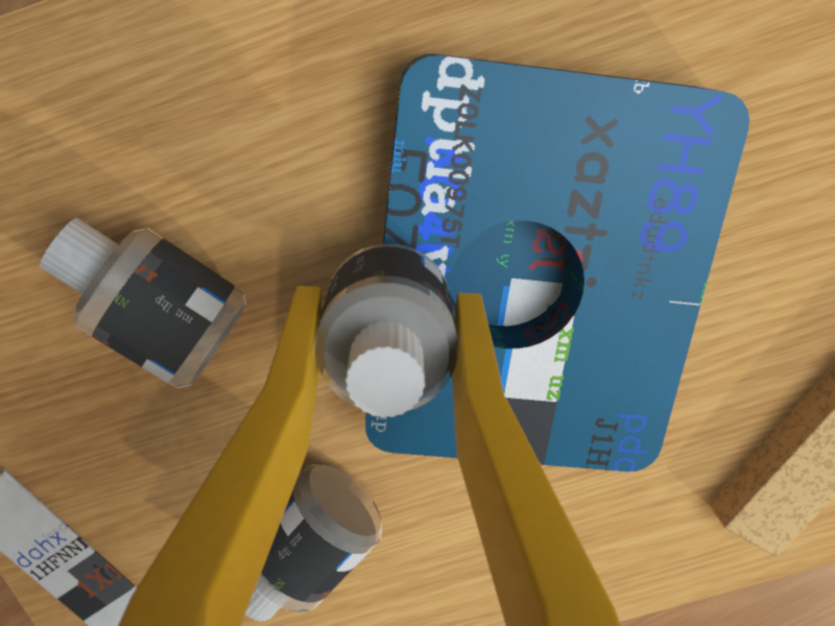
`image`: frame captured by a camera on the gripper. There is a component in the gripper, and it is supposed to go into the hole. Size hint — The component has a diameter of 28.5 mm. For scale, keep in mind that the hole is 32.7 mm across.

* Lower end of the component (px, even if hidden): (389, 299)
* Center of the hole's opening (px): (516, 286)
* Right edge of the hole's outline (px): (583, 269)
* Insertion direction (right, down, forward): [-0.04, -0.36, 0.93]
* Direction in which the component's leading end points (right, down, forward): [-0.02, -0.37, 0.93]
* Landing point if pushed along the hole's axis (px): (388, 294)
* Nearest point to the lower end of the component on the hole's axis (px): (519, 291)

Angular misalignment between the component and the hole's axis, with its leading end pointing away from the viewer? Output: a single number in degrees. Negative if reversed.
0

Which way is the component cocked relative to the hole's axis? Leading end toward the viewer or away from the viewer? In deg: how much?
0°

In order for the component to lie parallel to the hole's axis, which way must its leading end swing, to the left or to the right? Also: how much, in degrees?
1° left

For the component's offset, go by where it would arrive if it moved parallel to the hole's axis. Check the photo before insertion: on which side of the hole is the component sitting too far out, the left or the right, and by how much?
The left, 30 mm

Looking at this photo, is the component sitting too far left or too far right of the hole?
It's sitting too far left.
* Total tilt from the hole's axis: 1°
